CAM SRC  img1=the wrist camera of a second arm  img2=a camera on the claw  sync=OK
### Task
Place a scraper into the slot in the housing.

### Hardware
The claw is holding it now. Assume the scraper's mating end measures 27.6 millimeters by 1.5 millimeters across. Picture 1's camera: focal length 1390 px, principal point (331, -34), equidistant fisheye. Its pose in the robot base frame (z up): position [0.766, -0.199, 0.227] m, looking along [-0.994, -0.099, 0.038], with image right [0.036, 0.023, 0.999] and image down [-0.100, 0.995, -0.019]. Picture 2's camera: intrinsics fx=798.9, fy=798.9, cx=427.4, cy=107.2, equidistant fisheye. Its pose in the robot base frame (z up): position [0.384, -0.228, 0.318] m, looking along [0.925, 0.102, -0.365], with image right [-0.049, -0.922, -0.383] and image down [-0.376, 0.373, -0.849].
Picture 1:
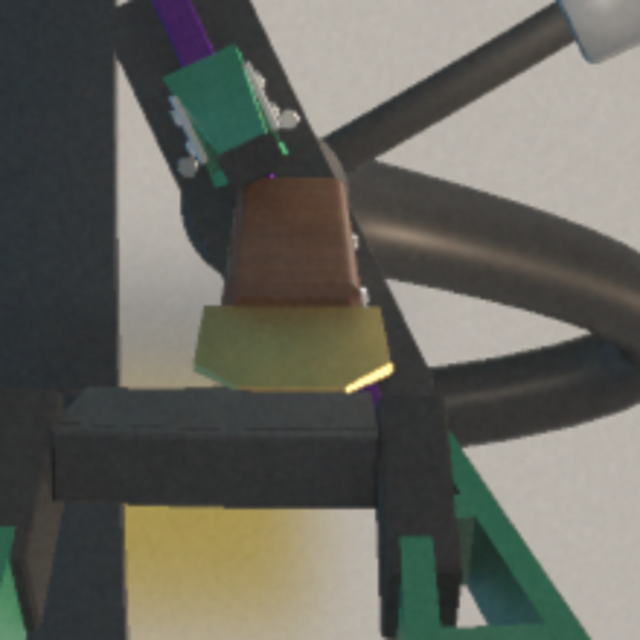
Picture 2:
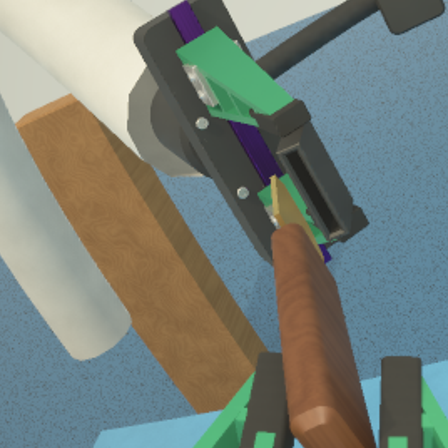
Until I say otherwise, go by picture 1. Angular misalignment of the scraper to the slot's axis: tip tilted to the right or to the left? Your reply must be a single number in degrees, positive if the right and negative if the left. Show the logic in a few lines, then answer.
Tip at (292, 389)
50 mm back along its center line: (291, 277)
If it were straight, that would be at (297, 330)
The difference has a component of 6.0 px to the left
At about 5.91 px/mm, that's 6.0 / 5.91 = 1.0 mm
Its tail end leans asin(1.0 / 50) = 1° that way, so its tip points to the right
Answer: 1
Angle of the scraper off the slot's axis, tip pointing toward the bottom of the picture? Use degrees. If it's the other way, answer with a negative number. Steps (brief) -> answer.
Tip at (292, 389)
50 mm back along its center line: (291, 277)
If it were straight, that would be at (297, 330)
The difference has a component of 53.7 px toward the top of the picture
At about 5.8 px/mm, that's 53.7 / 5.8 = 9.3 mm
Its tail end leans asin(9.3 / 50) = 11° that way, so its tip points toward the bottom of the picture
Answer: 11
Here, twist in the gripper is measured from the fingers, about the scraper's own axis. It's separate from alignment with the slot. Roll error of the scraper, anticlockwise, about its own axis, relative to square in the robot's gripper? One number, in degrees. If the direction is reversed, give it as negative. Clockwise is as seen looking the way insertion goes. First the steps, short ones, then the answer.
Across its tip, its midline runs from (237, 389) to (346, 389)
Square in the fingers, that would run from (243, 411) to (341, 367)
So it's rolled about 27° anticlockwise
Answer: 27
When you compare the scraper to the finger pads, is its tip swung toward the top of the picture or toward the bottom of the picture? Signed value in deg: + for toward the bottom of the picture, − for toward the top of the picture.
11
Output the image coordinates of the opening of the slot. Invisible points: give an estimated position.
(228, 421)
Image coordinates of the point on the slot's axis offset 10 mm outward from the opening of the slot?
(233, 404)
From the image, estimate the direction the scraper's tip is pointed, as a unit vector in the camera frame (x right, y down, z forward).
[0.03, 0.09, -1.00]
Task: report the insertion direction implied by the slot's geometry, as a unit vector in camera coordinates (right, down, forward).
[0.01, -0.10, -1.00]
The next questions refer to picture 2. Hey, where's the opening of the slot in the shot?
(313, 194)
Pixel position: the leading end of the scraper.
(295, 205)
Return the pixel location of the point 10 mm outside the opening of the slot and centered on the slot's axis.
(310, 209)
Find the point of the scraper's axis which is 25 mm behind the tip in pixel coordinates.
(301, 245)
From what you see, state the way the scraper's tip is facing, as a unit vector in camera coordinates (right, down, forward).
[-0.22, -0.29, 0.93]
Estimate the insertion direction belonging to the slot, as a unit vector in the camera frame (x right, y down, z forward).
[-0.04, -0.35, 0.93]
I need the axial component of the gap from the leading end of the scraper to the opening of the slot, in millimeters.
19.7
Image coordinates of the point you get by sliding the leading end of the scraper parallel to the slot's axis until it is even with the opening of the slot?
(302, 175)
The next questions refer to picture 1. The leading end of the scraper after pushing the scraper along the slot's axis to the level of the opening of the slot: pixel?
(289, 422)
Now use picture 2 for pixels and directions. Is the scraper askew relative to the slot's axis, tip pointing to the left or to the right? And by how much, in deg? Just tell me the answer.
9 degrees left
